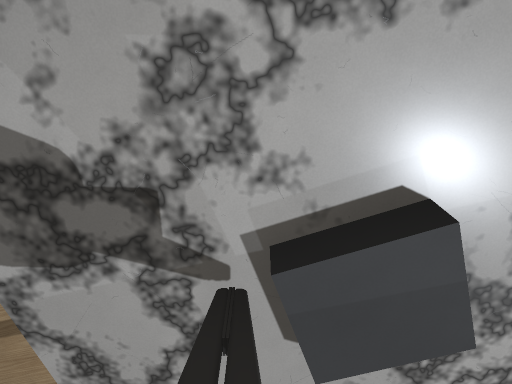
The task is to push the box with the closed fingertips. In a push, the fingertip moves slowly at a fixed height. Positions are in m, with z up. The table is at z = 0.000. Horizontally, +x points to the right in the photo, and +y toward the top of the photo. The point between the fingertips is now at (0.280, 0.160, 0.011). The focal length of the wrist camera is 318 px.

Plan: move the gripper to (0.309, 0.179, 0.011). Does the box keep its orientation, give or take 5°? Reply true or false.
false
